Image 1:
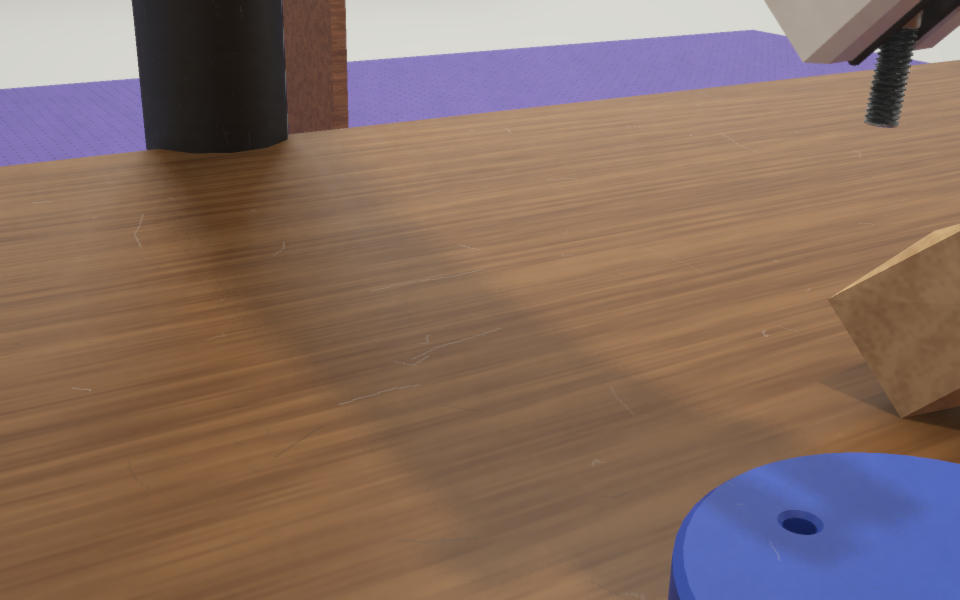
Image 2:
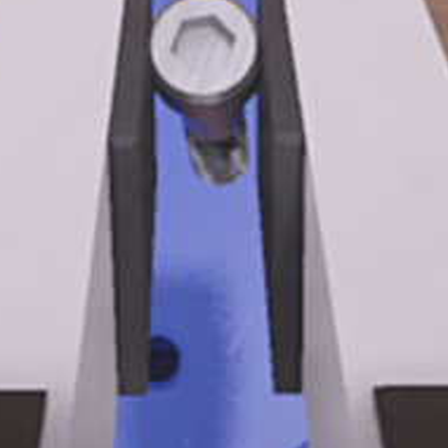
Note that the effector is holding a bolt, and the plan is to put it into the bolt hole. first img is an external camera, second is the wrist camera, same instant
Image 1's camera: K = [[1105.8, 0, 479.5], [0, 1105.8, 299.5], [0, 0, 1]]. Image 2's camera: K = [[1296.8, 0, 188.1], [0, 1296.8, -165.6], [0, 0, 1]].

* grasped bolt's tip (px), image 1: [880, 124]
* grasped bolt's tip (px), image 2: [220, 158]
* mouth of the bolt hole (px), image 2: [157, 358]
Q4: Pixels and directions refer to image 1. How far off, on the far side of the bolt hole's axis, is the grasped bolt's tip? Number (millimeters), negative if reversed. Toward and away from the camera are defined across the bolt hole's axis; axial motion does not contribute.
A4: -11.0
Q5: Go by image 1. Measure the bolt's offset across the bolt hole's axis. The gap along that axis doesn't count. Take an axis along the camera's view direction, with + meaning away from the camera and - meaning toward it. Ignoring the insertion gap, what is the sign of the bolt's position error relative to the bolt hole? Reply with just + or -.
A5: -
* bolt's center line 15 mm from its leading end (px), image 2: [212, 103]
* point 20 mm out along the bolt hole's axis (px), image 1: [815, 421]
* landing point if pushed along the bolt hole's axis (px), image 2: [217, 292]
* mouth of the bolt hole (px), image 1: [800, 522]
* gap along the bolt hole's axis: 73.7 mm
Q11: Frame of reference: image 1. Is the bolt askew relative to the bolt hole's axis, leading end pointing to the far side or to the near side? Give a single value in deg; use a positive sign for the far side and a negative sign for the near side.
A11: -1
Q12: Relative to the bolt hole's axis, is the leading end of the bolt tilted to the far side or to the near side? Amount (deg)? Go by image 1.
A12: near side, 1°
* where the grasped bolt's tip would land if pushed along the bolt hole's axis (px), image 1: [812, 559]
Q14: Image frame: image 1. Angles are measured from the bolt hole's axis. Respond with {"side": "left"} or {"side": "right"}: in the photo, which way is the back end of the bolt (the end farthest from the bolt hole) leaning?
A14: {"side": "right"}
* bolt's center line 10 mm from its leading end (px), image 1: [895, 53]
